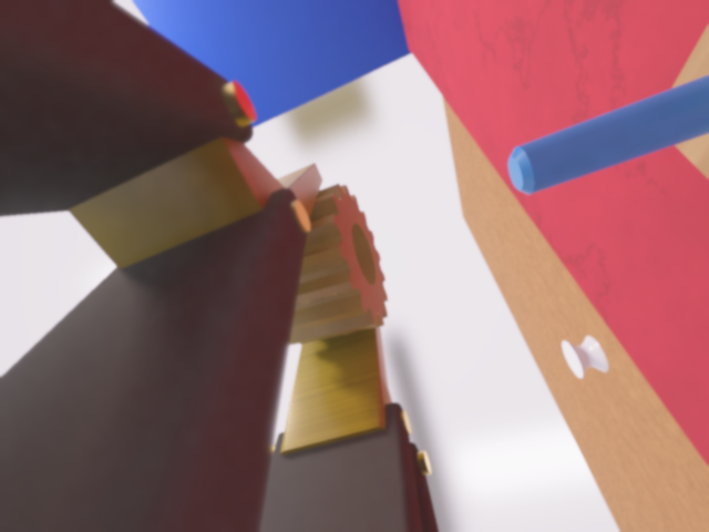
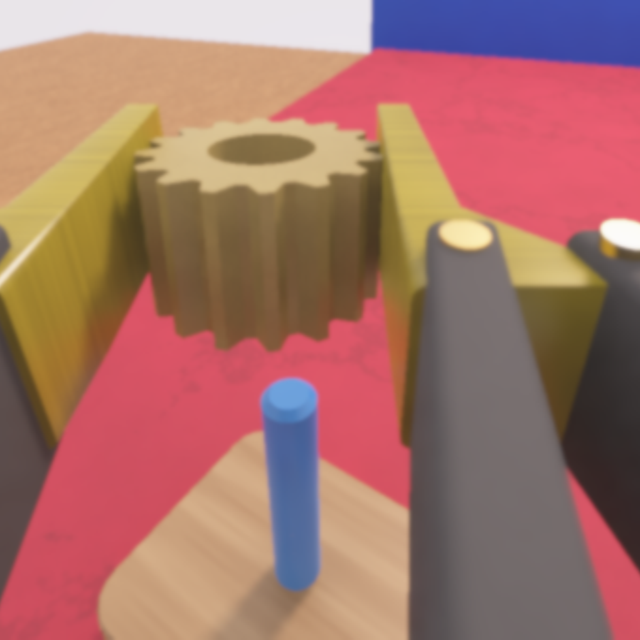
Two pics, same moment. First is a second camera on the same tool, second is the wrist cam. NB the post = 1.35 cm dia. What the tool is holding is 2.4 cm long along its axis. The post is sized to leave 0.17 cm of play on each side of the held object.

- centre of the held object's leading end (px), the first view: (364,254)
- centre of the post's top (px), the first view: (515,173)
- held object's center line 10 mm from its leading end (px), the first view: (329,264)
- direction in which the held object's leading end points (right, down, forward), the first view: [0.92, -0.27, -0.28]
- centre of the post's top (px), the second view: (288,393)
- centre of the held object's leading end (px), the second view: (268,281)
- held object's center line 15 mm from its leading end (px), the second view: (264,200)
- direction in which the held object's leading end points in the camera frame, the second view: [-0.01, 0.93, 0.36]
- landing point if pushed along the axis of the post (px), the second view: (280,457)
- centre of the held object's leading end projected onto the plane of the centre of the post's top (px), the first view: (545,192)
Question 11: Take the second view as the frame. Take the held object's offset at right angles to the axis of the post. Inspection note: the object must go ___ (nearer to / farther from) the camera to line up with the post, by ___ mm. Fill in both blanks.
Farther from, 16.9 mm
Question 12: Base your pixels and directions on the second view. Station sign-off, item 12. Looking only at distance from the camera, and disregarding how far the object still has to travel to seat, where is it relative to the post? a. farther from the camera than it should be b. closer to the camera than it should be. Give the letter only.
b
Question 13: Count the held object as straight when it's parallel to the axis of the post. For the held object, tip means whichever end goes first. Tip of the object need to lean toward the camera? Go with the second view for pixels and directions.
No
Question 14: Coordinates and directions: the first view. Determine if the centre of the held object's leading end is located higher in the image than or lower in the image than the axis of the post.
lower
